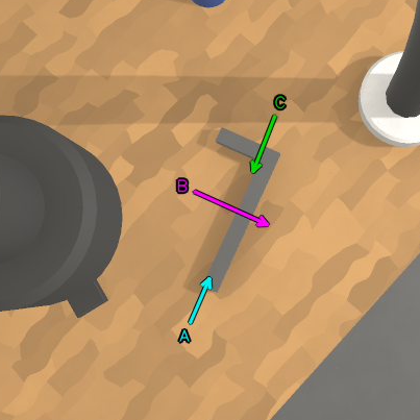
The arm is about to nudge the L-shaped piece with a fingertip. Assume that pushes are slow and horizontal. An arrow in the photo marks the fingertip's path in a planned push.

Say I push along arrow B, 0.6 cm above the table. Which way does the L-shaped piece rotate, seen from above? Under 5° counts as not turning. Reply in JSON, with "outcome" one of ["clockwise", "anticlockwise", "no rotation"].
{"outcome": "anticlockwise"}
